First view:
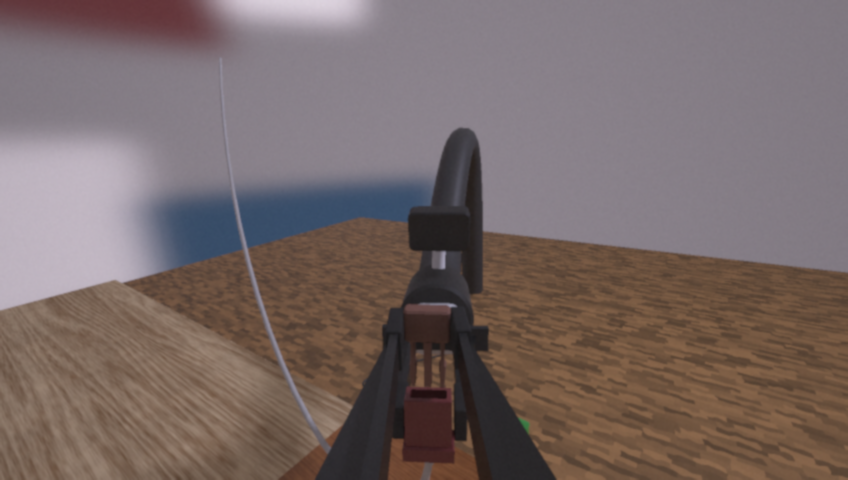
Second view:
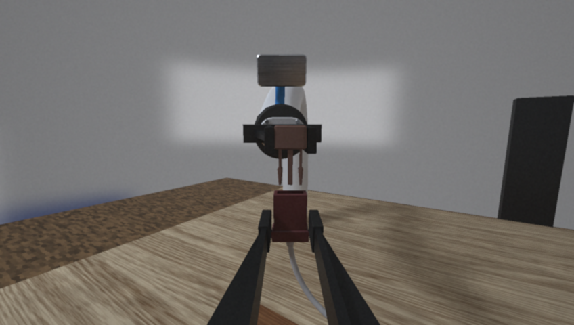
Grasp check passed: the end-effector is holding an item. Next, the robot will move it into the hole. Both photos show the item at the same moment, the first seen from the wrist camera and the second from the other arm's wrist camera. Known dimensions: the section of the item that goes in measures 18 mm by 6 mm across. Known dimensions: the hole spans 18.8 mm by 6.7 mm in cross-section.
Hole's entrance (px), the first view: [428, 393]
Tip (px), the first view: [428, 383]
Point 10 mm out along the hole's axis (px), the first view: [428, 376]
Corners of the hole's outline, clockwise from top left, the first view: [410, 389], [447, 390], [447, 399], [409, 397]
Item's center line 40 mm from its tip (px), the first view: [427, 310]
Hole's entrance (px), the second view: [290, 192]
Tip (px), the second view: [290, 184]
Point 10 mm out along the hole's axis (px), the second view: [290, 178]
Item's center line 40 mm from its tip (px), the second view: [290, 127]
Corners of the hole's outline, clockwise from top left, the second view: [277, 190], [303, 190], [303, 193], [276, 193]
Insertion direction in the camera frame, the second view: [0.00, 0.98, 0.18]
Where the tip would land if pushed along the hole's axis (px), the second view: [290, 192]
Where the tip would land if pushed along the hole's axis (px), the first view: [428, 393]

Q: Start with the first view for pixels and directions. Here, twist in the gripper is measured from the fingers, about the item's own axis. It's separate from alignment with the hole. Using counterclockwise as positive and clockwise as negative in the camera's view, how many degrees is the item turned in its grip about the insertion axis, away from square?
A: -6°
